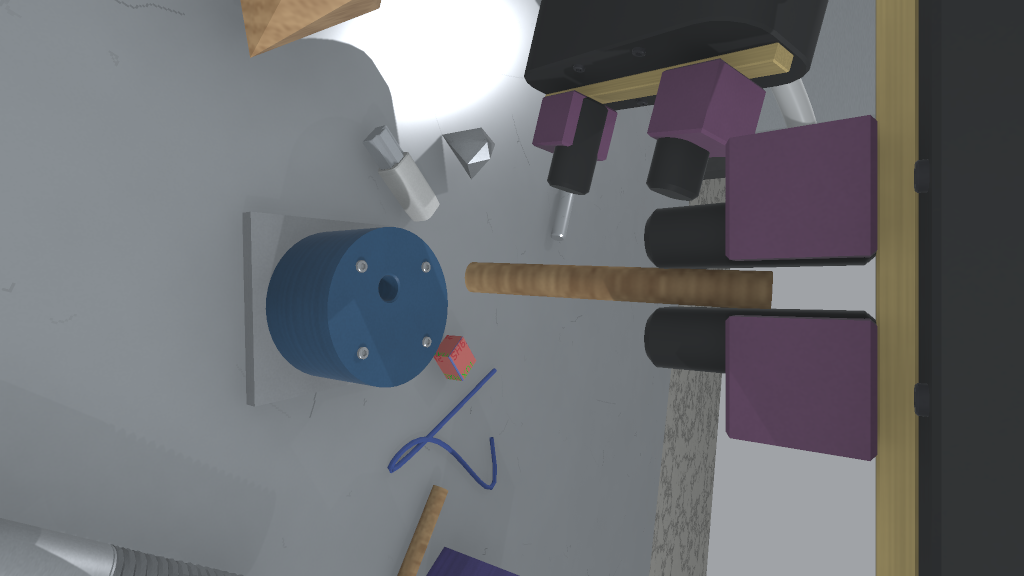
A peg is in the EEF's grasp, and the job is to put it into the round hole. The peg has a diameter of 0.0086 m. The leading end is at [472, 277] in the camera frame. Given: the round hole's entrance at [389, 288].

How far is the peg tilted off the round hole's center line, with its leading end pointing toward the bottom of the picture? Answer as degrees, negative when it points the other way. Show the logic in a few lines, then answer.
Leading end at [472, 277]
50 mm back along its center line: [652, 285]
If it were straight, that would be at [645, 277]
The difference has a component of 8.1 px toward the bottom of the picture
At about 4.24 px/mm, that's 8.1 / 4.24 = 1.9 mm
Its rear end leans asin(1.9 / 50) = 2° that way, so its leading end points toward the top of the picture
Answer: -2

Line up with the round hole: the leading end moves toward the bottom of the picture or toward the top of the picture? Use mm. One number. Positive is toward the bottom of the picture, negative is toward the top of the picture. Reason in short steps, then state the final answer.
Leading end at [472, 277], round hole at [389, 288]
Gap along the axis ≈ 50.4 mm
Pushed straight in, it lands at [354, 277]
Its miss has a component of 10.6 px toward the top of the picture
Scale that way ≈ 2.83 px/mm
Offset = 10.6 / 2.83 = 3.7 mm
Answer: 3.7

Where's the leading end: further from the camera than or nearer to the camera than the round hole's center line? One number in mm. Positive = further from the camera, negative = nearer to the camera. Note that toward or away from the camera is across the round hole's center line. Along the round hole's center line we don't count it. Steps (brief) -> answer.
Leading end at [472, 277], round hole at [389, 288]
Gap along the axis ≈ 50.4 mm
Pushed straight in, it lands at [354, 277]
Its miss has a component of 34.8 px nearer to the camera
Scale that way ≈ 2.21 px/mm
Offset = 34.8 / 2.21 = 15.7 mm
Answer: -15.7

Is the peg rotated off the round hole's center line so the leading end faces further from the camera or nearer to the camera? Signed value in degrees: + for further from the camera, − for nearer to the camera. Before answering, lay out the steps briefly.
If it were straight, the peg would be seen about 52° from end-on
It's seen about 60° from end-on
Its rear end leans 60 - 52 = 8° further from the camera, so its leading end points nearer to the camera
Answer: -8

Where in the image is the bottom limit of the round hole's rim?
[389, 301]

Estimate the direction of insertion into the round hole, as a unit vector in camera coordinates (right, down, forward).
[-0.84, -0.01, 0.55]

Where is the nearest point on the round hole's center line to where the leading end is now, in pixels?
[503, 289]
